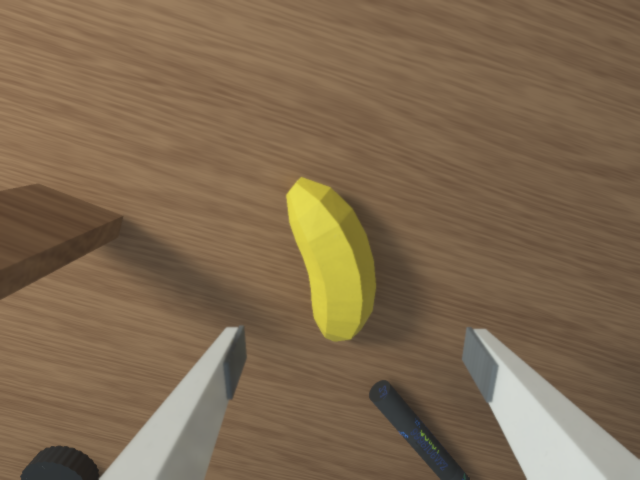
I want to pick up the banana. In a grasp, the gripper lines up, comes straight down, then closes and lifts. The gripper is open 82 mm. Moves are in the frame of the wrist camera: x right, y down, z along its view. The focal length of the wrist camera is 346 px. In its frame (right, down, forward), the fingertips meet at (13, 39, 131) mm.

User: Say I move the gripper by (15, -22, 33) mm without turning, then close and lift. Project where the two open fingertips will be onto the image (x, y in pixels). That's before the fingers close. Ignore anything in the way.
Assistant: (293, 274) and (467, 275)

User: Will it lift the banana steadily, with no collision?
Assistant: No
